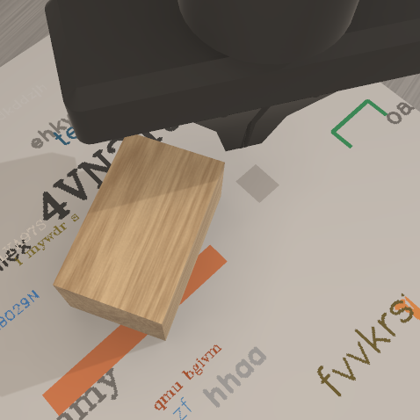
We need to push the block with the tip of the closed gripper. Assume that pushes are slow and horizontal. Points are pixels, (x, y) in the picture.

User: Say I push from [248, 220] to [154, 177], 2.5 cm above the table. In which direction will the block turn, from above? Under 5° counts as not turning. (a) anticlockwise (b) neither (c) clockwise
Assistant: a
